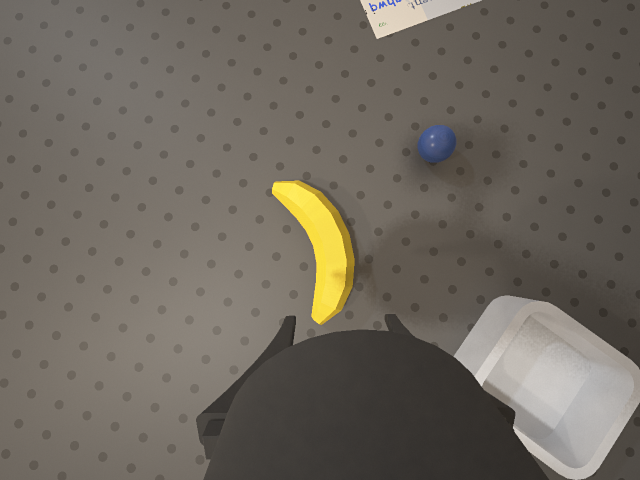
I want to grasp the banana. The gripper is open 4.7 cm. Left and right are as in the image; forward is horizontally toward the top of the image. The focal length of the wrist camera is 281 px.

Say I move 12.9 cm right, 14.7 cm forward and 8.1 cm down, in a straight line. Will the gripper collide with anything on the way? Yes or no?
Yes

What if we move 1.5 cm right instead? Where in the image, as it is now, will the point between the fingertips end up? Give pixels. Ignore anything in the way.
[369, 318]

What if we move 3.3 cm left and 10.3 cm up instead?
[183, 440]
